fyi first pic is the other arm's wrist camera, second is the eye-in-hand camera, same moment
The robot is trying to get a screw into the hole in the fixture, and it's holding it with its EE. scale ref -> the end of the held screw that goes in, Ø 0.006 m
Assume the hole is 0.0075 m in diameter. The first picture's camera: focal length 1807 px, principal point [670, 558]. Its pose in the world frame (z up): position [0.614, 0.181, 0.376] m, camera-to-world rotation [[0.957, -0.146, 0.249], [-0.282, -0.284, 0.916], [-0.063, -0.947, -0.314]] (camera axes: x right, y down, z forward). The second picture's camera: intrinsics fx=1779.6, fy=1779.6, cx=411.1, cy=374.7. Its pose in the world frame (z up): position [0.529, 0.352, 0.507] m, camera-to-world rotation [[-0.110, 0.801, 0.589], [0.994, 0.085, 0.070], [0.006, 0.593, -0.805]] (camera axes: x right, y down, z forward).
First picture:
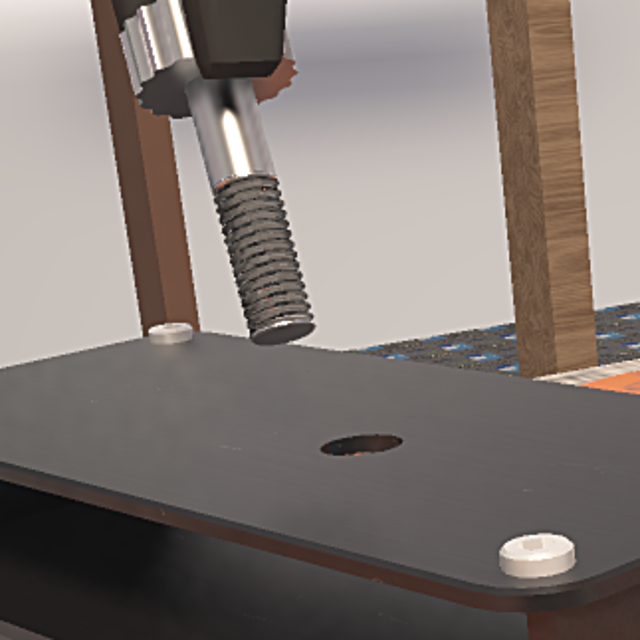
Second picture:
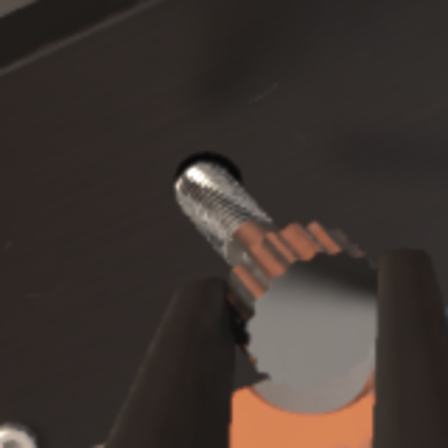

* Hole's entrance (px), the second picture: [209, 181]
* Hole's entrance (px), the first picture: [361, 444]
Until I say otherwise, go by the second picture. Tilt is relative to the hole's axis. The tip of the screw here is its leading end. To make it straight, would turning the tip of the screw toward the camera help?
Yes
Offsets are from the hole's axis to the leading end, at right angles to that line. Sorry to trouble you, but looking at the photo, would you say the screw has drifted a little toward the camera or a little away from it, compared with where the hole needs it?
toward
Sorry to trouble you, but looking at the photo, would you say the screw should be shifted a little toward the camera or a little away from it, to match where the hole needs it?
away
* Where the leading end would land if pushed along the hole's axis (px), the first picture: [299, 453]
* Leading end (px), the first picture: [283, 335]
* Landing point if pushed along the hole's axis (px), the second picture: [210, 137]
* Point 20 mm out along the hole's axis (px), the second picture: [192, 281]
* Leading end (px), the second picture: [201, 187]
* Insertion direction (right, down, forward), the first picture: [0.06, 0.95, 0.31]
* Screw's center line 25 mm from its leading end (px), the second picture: [300, 298]
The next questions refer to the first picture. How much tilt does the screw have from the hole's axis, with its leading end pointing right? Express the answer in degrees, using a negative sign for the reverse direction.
7
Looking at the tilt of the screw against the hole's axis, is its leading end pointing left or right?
Right
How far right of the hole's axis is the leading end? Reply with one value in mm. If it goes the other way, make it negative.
-5.5
